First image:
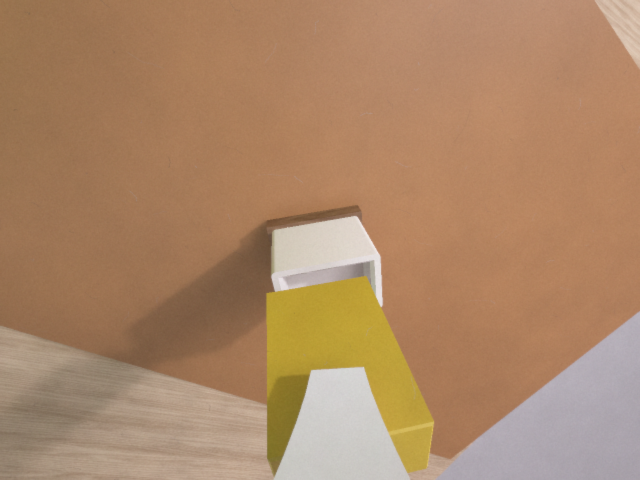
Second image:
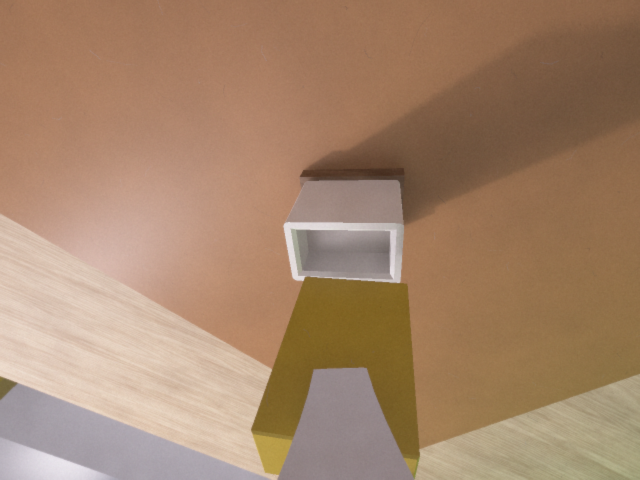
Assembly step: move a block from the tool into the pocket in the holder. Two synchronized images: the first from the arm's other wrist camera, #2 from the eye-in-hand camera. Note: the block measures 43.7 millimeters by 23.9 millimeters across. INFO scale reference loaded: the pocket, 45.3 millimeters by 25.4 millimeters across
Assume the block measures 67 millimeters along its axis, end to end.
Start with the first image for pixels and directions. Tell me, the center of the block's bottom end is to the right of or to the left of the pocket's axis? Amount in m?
0.0063 m left

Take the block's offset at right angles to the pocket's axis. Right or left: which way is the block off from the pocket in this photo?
It's off to the left.

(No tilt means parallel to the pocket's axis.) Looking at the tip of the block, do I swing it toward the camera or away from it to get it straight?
Away

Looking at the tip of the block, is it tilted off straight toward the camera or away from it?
Toward

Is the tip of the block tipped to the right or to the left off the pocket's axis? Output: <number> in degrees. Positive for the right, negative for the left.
-1

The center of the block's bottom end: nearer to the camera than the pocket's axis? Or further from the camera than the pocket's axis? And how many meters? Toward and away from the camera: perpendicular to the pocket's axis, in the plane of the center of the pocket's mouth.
0.0103 m nearer

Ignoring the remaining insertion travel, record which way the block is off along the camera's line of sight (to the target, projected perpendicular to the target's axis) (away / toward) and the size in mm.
Toward, 10.3 mm

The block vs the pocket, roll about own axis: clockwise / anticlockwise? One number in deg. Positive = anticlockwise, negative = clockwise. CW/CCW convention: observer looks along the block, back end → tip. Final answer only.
-2
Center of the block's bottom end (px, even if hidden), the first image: (319, 304)
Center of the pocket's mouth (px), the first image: (330, 291)
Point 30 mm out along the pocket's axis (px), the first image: (340, 332)
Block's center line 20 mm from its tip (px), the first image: (327, 337)
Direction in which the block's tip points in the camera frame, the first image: [-0.16, -0.49, 0.85]
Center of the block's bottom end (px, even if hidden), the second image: (355, 299)
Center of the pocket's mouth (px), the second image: (343, 254)
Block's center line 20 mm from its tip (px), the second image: (350, 334)
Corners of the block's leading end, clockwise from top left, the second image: (306, 276), (405, 283), (401, 321), (310, 313)
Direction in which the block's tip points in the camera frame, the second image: [0.16, -0.54, 0.83]
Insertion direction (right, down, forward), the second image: [0.15, -0.56, 0.81]
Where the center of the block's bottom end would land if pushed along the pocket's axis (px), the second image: (358, 270)
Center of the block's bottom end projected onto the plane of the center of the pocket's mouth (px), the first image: (314, 278)
